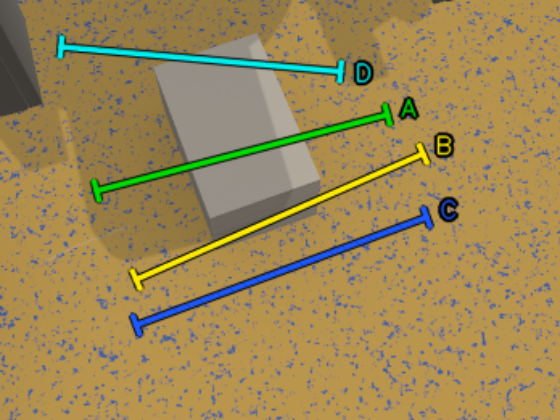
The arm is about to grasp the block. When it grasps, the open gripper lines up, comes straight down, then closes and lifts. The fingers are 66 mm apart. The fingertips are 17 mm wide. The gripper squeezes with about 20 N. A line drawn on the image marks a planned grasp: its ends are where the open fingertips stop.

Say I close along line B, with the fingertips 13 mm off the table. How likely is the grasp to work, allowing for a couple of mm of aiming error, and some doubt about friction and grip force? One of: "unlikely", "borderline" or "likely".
likely
